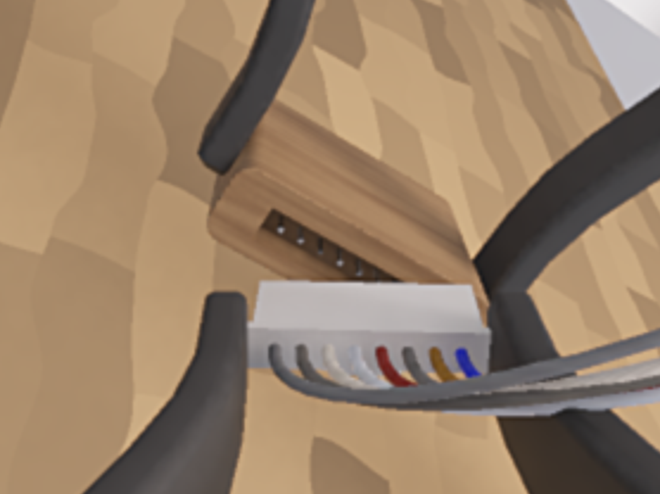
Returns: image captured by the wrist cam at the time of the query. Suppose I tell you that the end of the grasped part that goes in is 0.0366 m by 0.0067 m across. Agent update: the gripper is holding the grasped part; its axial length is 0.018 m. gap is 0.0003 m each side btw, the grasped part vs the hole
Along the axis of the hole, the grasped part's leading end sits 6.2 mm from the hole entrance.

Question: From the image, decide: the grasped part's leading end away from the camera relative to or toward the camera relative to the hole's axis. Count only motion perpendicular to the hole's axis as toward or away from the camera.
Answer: away

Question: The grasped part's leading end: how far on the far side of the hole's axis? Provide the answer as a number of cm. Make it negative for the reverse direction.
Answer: 0.3

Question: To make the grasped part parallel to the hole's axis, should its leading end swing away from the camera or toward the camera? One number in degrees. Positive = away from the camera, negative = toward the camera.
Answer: -3

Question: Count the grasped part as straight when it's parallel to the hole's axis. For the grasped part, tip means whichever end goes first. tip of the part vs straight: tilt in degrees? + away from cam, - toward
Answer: +3°

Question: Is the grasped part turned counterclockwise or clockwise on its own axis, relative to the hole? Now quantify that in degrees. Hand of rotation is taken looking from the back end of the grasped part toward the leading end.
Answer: counterclockwise, 31°

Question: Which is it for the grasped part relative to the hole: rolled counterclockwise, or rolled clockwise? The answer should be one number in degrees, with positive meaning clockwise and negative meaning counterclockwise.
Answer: -31

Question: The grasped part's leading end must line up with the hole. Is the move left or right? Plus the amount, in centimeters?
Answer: left, 0.2 cm

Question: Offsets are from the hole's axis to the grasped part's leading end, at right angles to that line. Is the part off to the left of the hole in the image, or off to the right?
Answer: It's off to the right.
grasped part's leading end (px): (364, 299)
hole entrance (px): (350, 272)
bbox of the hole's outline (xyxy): [251, 207, 445, 333]
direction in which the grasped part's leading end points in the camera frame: [0.03, -0.33, 0.94]
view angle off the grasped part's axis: 26°
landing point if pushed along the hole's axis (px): (362, 283)
